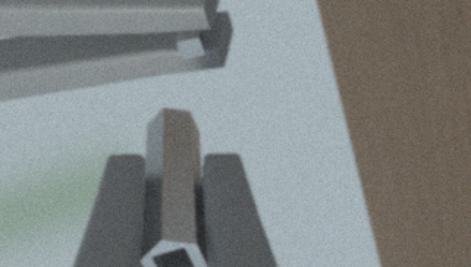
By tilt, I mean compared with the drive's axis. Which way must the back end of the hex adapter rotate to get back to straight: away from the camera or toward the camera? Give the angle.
Away from the camera, 14.5°
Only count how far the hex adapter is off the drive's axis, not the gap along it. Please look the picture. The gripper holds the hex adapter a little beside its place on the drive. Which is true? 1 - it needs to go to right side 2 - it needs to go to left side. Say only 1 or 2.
1
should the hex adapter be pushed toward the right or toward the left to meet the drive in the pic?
toward the right
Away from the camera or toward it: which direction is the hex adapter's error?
Away from the camera.
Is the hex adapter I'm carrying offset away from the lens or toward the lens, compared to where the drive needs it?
It's offset away from the lens.
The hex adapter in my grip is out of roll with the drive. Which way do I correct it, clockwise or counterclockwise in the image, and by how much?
Clockwise, by 4.0°.
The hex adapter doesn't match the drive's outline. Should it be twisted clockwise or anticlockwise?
clockwise
